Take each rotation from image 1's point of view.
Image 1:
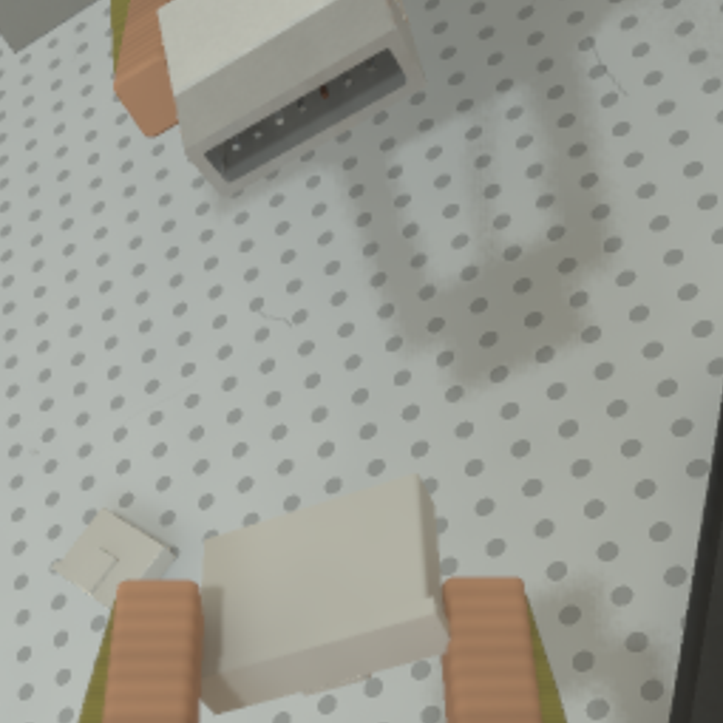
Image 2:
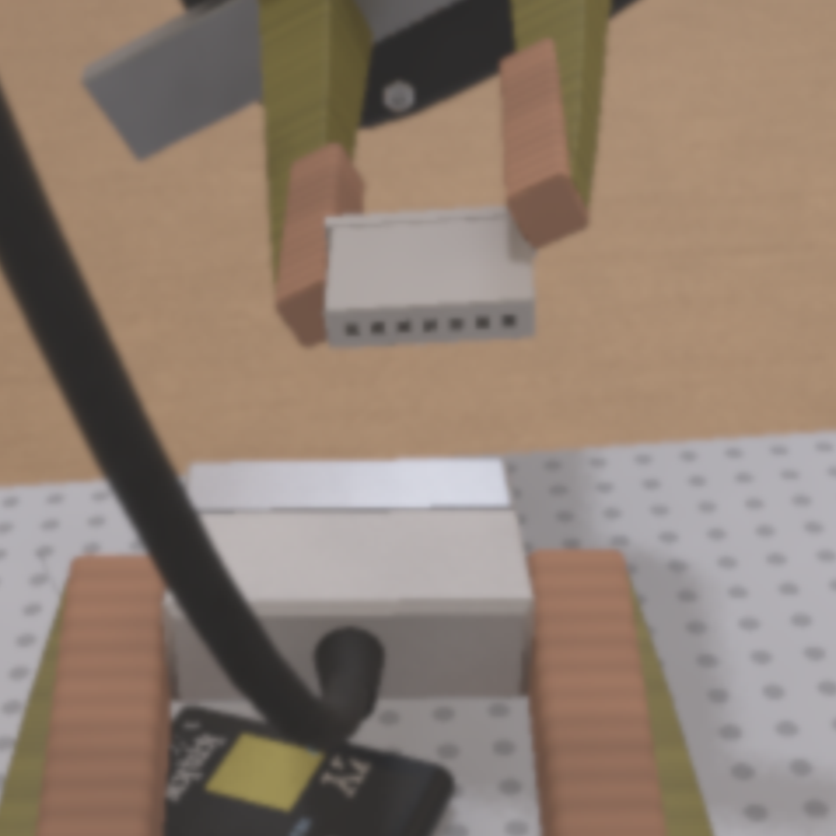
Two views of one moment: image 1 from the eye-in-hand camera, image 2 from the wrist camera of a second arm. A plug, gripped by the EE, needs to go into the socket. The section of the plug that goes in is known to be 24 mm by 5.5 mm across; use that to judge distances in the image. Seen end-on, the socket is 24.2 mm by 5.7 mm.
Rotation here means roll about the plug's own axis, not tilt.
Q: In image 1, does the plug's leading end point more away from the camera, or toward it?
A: Away

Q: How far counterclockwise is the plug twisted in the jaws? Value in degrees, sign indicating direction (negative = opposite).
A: 24
